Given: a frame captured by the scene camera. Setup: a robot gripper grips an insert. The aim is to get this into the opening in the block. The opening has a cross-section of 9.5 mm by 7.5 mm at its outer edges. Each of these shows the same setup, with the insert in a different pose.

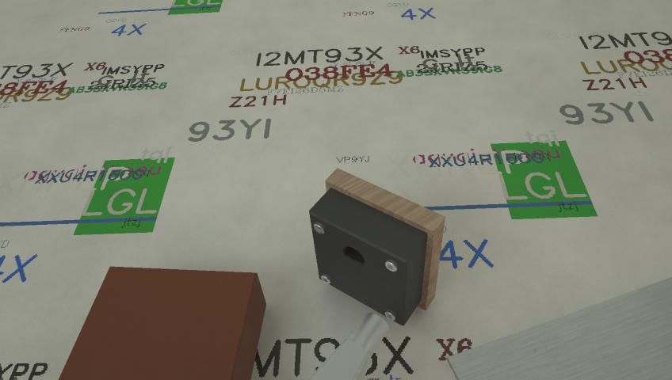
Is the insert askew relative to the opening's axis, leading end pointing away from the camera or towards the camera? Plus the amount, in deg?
1 degree away
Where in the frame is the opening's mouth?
(353, 256)
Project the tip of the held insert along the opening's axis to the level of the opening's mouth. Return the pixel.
(405, 282)

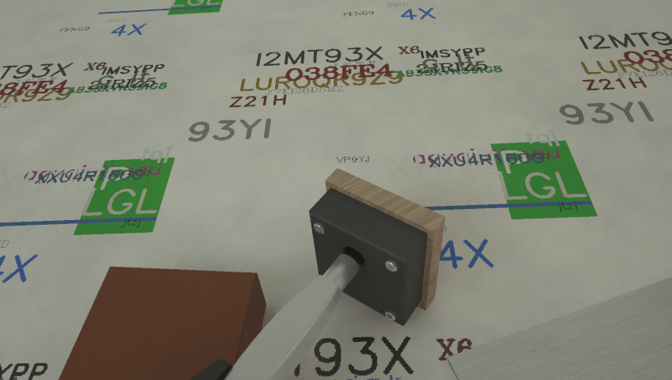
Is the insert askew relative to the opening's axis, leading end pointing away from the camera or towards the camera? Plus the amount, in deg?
0 degrees
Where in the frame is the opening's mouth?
(353, 256)
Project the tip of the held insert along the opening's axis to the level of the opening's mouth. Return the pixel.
(354, 256)
